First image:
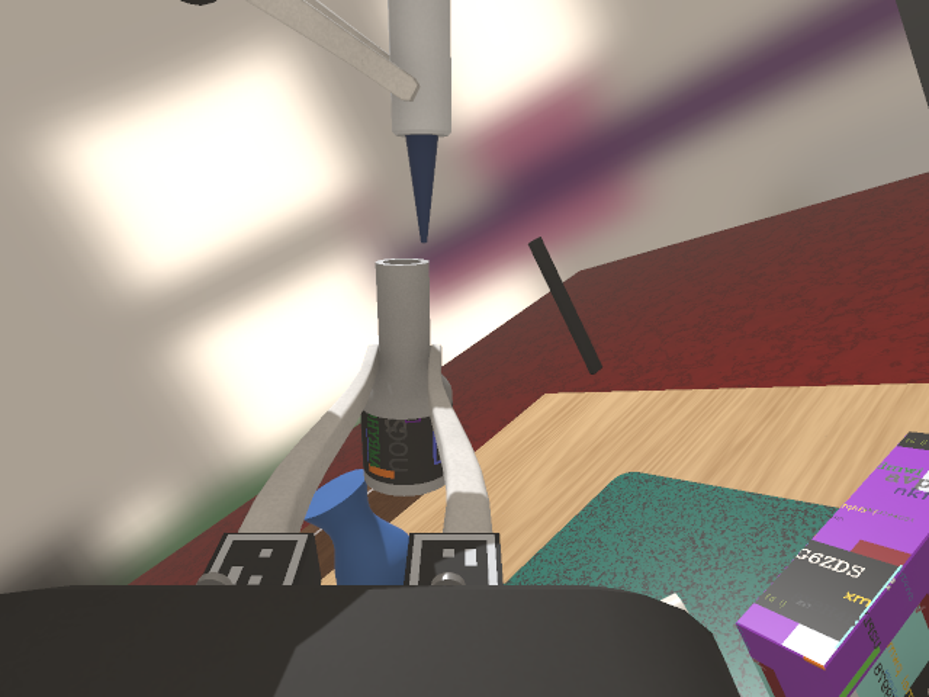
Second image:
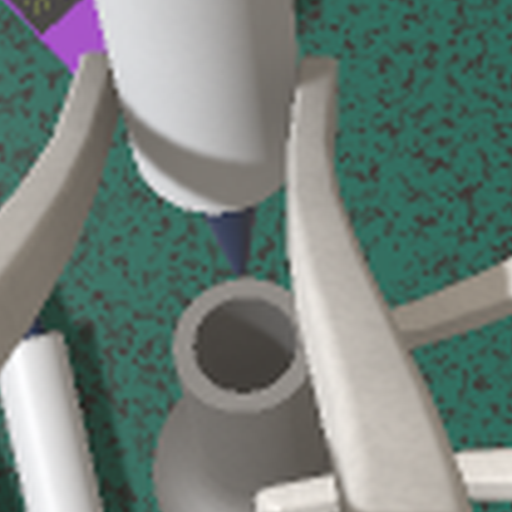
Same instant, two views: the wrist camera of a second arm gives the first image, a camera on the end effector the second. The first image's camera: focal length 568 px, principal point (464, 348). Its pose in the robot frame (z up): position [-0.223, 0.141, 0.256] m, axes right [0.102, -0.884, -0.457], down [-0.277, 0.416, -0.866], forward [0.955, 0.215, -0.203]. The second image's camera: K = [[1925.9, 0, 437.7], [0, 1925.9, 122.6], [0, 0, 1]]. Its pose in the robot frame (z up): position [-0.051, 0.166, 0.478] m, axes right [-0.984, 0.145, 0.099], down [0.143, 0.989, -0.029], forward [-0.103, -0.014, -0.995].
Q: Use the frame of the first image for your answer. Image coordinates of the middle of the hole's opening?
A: (402, 261)
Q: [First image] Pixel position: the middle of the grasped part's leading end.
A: (424, 242)
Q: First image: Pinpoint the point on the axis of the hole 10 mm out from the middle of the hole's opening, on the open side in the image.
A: (401, 229)
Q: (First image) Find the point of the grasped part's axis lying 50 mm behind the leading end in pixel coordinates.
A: (420, 62)
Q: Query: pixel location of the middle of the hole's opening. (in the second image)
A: (245, 344)
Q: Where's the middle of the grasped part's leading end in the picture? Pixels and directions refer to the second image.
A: (240, 267)
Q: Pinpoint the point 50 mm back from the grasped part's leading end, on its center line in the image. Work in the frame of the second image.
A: (202, 42)
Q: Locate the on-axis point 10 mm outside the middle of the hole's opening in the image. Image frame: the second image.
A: (239, 310)
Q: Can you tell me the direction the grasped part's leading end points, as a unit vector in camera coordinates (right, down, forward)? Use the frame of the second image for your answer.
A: [-0.02, 0.48, 0.88]
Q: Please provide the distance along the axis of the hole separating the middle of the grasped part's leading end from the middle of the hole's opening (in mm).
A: 6.0 mm
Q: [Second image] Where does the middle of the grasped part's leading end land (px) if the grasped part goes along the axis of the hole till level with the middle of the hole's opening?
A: (243, 288)
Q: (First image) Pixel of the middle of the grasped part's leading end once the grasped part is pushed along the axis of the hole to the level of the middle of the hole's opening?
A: (424, 262)
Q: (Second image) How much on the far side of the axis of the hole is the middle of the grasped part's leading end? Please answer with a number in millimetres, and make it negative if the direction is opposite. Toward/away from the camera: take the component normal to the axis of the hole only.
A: +7.1
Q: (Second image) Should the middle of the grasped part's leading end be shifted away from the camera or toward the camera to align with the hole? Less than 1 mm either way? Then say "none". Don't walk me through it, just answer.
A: Toward
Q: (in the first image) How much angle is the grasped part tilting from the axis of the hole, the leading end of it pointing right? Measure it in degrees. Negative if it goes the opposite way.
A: 0.0
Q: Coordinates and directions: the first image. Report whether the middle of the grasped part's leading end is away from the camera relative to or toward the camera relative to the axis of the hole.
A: Toward
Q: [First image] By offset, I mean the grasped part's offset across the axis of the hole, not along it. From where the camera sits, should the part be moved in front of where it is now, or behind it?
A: behind
